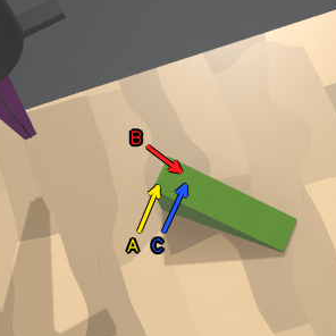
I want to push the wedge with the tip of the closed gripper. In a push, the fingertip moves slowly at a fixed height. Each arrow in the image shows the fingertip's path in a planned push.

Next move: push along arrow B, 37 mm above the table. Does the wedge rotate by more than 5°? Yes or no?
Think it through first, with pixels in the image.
The push goes from (148, 147) to (180, 171).
In the image, it goes mostly right.
The center of mass is at (209, 202). Projected to the push's height, it's at (205, 190).
The push's line passes through the center of mass.
Pushing right, through the center of mass, slides it with almost no turn.
Answer: No
